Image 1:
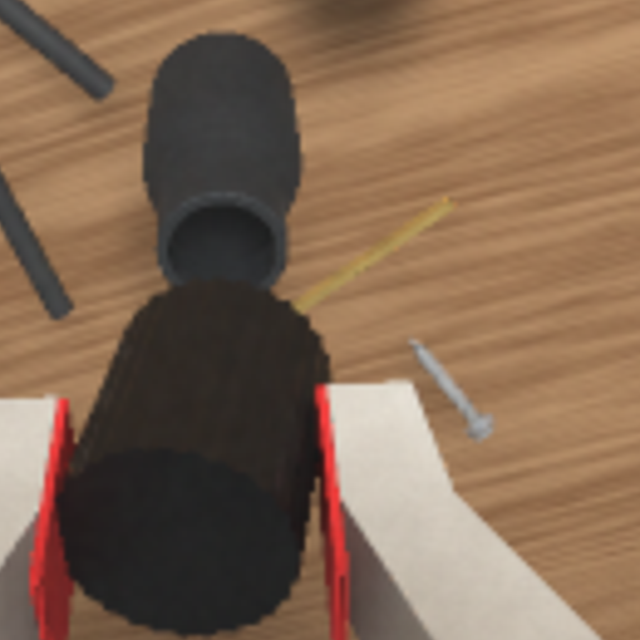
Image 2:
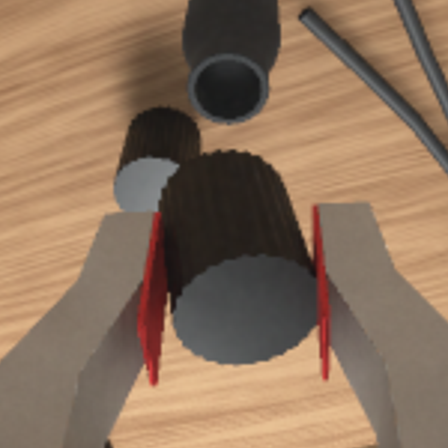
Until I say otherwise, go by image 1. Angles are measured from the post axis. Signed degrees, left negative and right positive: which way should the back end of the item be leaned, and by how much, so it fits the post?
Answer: +10°
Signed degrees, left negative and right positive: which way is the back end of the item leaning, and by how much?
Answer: -10°
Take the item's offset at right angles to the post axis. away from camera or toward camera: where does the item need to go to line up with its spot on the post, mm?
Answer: away from camera, 6 mm
